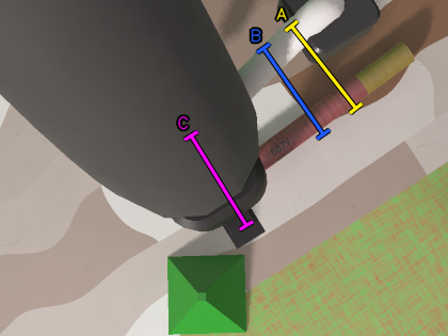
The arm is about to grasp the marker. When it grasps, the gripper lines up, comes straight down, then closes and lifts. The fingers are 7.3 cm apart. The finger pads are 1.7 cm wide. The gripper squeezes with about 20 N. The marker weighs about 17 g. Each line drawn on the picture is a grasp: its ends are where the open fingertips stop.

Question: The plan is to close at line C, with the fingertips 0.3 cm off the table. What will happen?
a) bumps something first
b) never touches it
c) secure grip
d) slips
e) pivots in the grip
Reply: b
